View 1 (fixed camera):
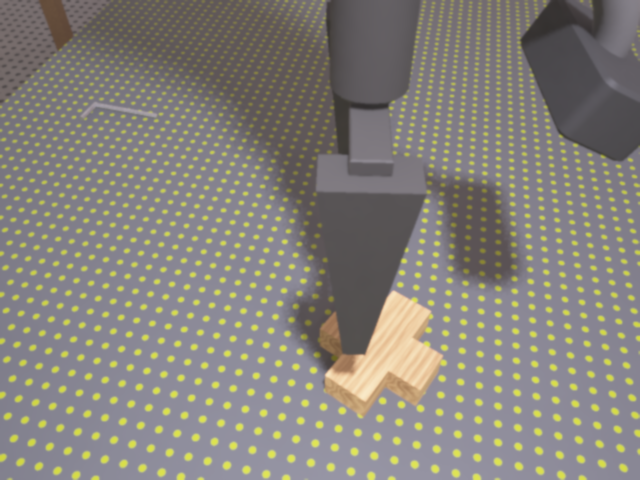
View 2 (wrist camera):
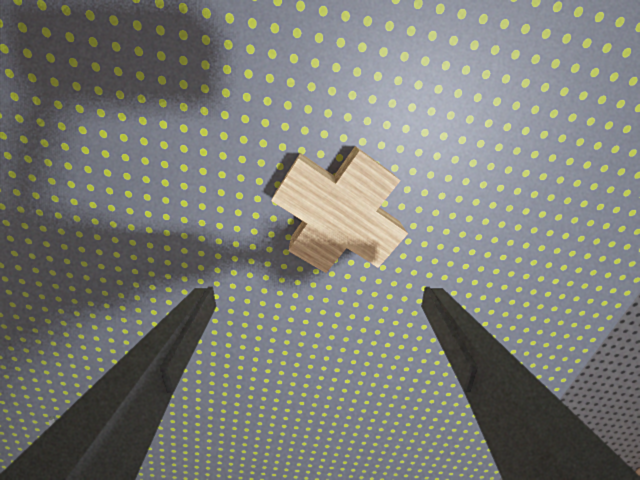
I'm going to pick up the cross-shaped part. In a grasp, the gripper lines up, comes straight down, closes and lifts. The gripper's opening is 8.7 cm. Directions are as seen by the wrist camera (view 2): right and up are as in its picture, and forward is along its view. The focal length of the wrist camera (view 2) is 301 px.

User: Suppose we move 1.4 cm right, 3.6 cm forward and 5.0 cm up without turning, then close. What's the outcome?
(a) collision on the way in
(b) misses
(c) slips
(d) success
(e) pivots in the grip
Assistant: d

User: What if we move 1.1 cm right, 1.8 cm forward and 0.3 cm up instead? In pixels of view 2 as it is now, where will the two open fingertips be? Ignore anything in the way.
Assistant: (250, 282) and (431, 282)

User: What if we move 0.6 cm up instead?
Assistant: (215, 282) and (422, 282)
